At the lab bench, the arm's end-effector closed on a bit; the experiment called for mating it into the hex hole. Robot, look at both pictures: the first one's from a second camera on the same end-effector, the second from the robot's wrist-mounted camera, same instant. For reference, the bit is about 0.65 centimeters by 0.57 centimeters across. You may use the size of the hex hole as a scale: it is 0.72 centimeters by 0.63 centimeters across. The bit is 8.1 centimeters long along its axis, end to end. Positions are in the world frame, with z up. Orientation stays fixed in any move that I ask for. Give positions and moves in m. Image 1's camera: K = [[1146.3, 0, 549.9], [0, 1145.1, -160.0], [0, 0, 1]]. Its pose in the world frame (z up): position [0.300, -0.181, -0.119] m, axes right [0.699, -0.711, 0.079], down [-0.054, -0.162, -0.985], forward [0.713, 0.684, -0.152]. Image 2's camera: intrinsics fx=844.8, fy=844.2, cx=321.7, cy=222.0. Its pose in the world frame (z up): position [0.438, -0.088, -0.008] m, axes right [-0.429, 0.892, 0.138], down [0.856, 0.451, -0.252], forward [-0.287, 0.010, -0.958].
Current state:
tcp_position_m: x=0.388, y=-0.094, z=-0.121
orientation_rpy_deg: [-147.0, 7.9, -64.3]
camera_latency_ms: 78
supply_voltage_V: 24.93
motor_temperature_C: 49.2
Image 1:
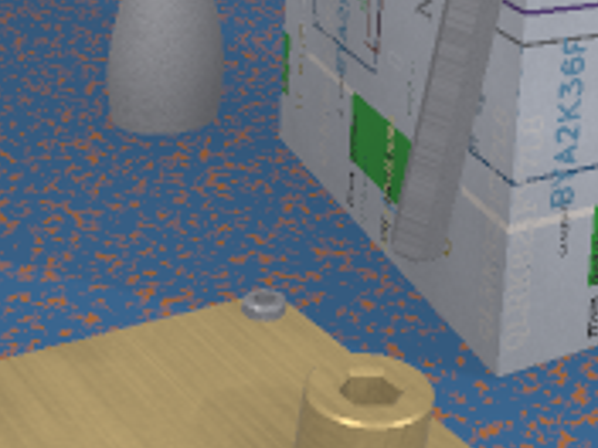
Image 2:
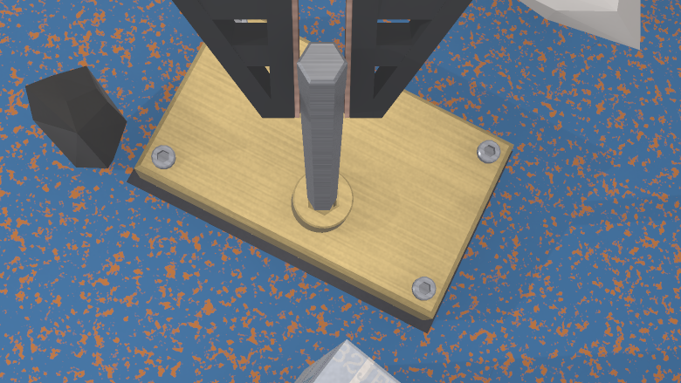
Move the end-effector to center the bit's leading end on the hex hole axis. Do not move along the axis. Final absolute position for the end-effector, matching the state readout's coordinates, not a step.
x=0.385, y=-0.094, z=-0.121
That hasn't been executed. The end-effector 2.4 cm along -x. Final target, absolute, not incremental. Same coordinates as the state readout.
x=0.364, y=-0.094, z=-0.121
